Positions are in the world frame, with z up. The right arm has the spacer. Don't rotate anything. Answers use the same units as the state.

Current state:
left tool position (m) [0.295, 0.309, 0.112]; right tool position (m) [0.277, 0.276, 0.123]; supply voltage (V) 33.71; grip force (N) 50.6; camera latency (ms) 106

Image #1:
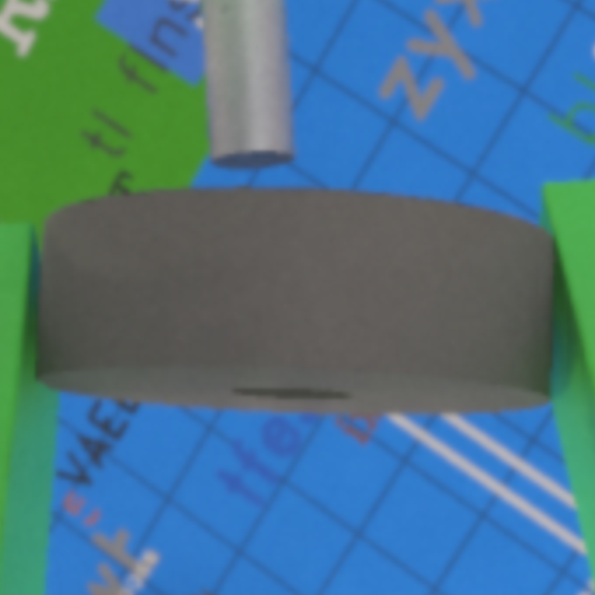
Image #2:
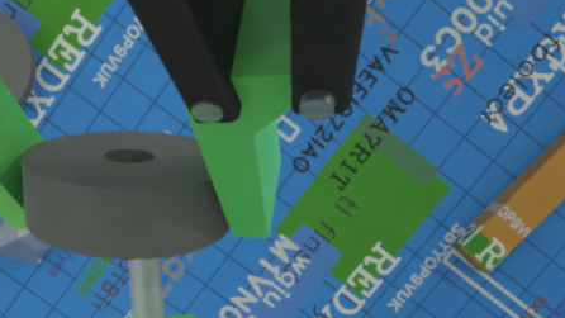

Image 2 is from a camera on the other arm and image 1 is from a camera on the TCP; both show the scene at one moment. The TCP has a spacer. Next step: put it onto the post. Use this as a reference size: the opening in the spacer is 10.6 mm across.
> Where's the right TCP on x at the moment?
0.277
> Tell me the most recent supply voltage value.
33.71 V
